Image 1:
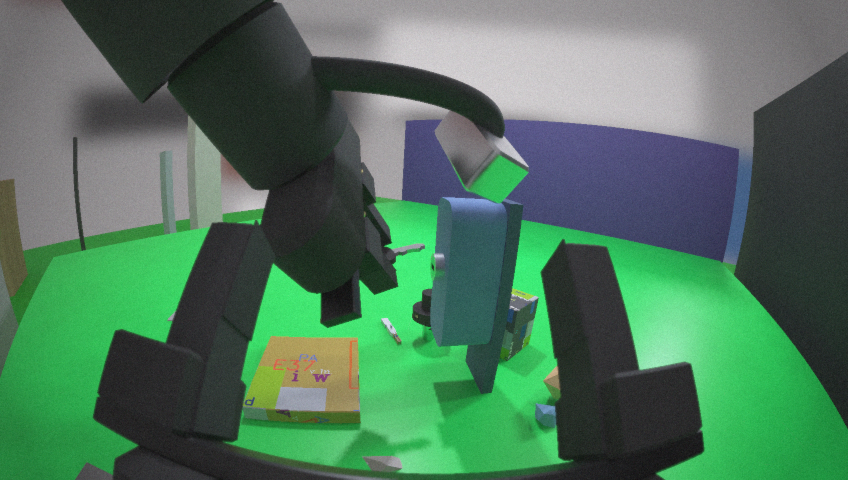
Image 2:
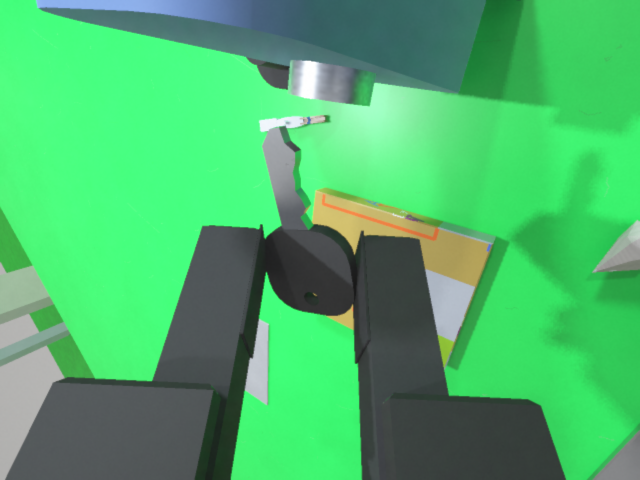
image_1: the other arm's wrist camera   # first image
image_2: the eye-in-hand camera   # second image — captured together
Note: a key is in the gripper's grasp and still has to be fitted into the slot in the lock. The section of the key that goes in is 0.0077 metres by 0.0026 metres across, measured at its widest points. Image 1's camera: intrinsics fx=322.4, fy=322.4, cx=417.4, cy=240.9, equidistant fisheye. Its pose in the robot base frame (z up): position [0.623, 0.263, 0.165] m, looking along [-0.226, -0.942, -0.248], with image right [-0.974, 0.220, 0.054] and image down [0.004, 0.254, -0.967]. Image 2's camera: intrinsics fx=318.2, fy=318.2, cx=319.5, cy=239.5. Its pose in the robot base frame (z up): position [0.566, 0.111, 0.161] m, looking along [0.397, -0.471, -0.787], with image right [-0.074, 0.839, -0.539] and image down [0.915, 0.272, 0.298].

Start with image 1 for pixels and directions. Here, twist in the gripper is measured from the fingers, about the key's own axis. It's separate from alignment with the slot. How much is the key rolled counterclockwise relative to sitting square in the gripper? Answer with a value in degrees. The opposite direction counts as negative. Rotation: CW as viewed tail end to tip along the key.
25

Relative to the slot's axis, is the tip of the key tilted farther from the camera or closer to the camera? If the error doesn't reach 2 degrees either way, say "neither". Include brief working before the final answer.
If it were straight, the key would be seen about 80° from end-on
It's seen about 68° from end-on
Its tail end leans 80 - 68 = 12° closer to the camera, so its tip points farther from the camera
So: farther

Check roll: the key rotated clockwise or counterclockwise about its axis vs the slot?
clockwise

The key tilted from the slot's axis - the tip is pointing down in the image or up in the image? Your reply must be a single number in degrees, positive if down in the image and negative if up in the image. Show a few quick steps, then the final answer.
Tip at (424, 246)
20 mm back along its center line: (395, 252)
If it were straight, that would be at (393, 245)
The difference has a component of 7.3 px down in the image
At about 1.58 px/mm, that's 7.3 / 1.58 = 4.6 mm
Its tail end leans asin(4.6 / 20) = 13° that way, so its tip points up in the image
So: -13

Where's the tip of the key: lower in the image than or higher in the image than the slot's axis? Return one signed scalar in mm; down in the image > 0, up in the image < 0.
-13.4

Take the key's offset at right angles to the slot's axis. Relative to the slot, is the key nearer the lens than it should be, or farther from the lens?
Nearer

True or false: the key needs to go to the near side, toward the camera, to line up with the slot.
False
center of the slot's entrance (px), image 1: (432, 266)
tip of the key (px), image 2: (277, 127)
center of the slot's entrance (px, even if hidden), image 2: (329, 99)
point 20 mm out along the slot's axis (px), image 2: (316, 188)
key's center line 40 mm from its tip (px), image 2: (314, 294)
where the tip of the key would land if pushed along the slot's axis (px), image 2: (280, 94)
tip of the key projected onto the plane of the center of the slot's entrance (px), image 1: (433, 246)

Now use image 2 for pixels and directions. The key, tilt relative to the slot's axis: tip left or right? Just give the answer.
left
